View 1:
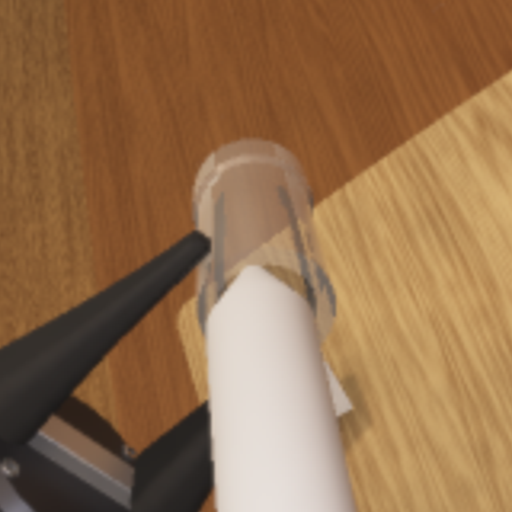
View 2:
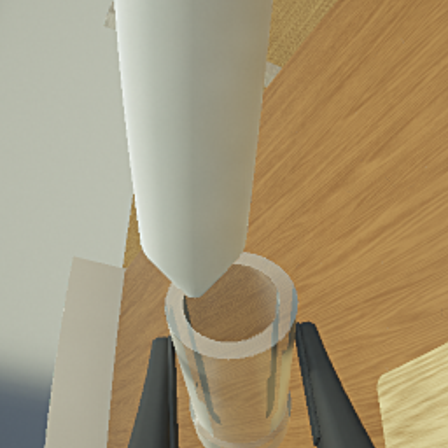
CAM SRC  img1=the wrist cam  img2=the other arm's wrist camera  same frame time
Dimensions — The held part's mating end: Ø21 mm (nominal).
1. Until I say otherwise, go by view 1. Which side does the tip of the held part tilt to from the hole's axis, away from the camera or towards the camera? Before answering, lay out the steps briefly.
If it were straight, the held part would be seen about 27° from end-on
It's seen about 34° from end-on
Its tail end leans 34 - 27 = 7° away from the camera, so its tip points towards the camera
Final answer: Towards
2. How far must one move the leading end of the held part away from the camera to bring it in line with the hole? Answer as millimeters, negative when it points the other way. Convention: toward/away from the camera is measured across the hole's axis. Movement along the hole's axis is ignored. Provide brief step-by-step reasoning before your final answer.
View 1: tip at (253, 275), hole at (266, 310)
View 2: tip at (194, 288), hole at (231, 300)
Let g be the gap along the axis, d the offset away from view 1's camera, and s the offset to the right in view 1
s ≈ -1.9 mm
In view 1 it looks -7.6 mm out along the axis: 0.48 g + 0.87 d + 0.01 s = -7.6
In view 2 it looks 3.6 mm out along the axis: 0.59 g - 0.51 d + 0.62 s = 3.6
Solving: g = 0.4 mm, d = -8.9 mm
Final answer: 8.9
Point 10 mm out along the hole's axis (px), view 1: (270, 333)
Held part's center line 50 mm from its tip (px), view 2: (192, 98)
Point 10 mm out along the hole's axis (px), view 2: (228, 272)
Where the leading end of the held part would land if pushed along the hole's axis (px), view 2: (194, 289)
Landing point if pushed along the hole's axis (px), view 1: (253, 274)
